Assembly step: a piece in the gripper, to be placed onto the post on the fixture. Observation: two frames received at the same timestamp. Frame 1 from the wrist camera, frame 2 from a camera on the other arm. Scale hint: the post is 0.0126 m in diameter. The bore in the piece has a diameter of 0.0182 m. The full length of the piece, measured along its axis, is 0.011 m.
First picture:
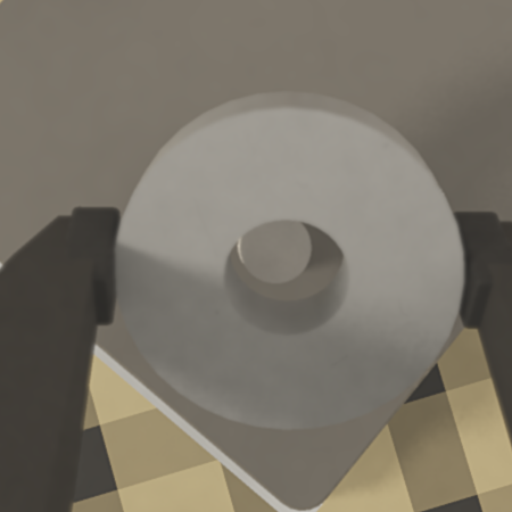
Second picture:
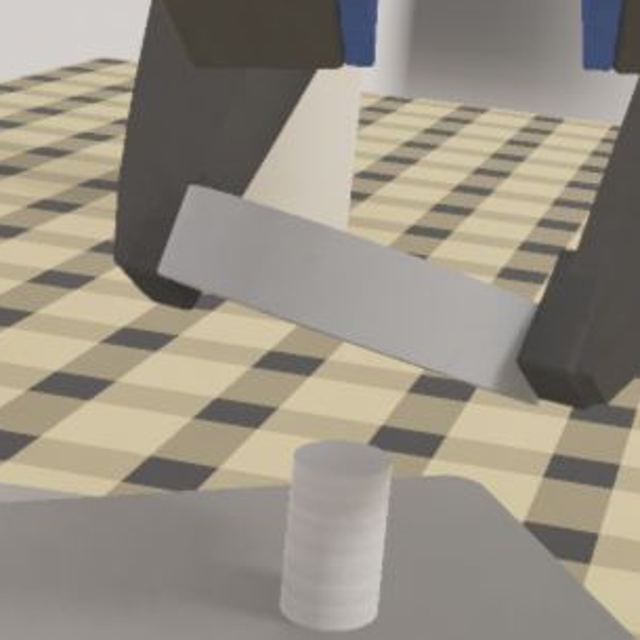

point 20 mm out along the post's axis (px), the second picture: [357, 306]
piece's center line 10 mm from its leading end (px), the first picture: [286, 274]
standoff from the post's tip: 15.5 mm
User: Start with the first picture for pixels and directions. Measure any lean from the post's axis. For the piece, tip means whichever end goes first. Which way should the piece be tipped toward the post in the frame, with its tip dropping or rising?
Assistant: dropping
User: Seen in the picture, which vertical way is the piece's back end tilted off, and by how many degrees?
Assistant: Down, 21°
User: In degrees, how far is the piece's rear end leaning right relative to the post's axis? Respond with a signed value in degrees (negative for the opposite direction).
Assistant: -4
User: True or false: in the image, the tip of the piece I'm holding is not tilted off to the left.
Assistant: True
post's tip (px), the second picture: [342, 458]
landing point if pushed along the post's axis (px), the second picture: [337, 457]
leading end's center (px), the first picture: [286, 248]
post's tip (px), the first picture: [275, 247]
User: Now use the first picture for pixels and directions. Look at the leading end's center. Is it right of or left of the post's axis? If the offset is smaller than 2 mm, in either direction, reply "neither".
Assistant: neither
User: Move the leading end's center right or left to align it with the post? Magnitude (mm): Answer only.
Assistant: 0.8 mm left
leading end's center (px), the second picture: [348, 339]
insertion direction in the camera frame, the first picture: [-0.01, 0.07, 1.00]
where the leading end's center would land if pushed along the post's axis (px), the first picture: [279, 246]
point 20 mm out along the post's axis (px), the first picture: [283, 250]
